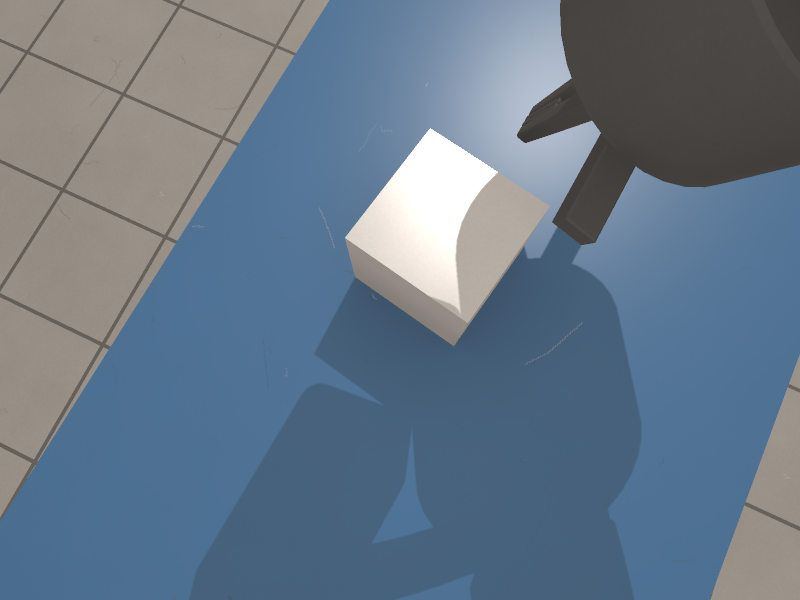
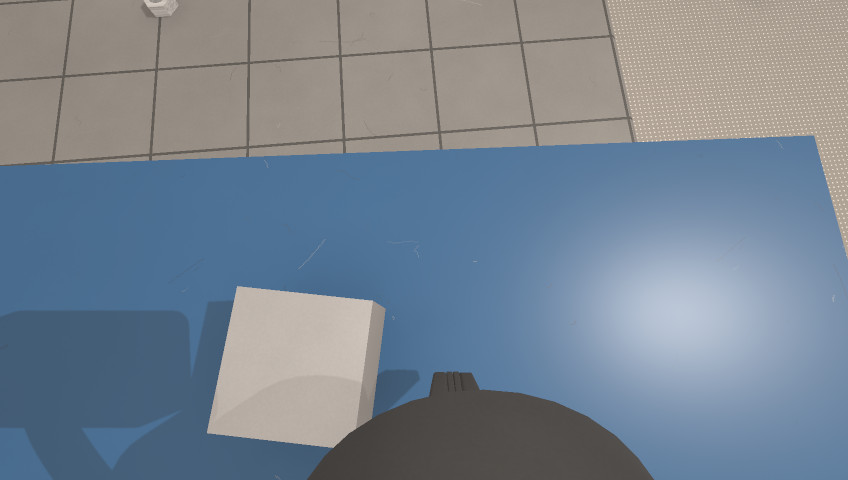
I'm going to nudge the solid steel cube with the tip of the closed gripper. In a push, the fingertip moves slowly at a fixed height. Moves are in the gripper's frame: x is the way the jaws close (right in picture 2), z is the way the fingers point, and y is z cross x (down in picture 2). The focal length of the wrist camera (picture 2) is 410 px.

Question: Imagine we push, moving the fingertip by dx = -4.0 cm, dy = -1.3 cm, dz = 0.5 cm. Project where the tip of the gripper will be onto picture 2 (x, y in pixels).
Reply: (341, 334)

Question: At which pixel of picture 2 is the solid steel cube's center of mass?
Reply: (311, 360)

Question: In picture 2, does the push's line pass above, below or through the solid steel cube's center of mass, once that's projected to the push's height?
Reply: Above it

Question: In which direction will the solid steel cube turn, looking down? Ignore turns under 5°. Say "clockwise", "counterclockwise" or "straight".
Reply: counterclockwise
